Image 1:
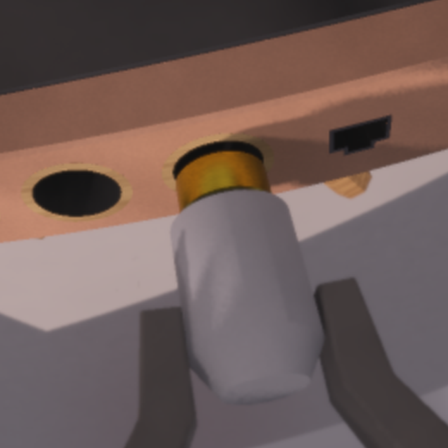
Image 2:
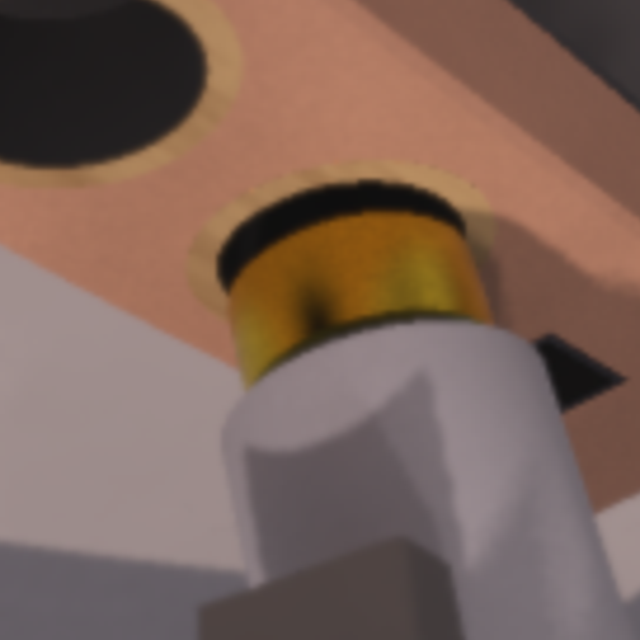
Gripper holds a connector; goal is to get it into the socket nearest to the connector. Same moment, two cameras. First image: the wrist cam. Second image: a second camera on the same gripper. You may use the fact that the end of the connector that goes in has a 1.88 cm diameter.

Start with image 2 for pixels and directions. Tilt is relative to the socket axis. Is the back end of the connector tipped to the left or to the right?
right
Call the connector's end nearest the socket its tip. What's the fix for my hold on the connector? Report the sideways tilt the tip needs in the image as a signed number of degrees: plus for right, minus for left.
3°
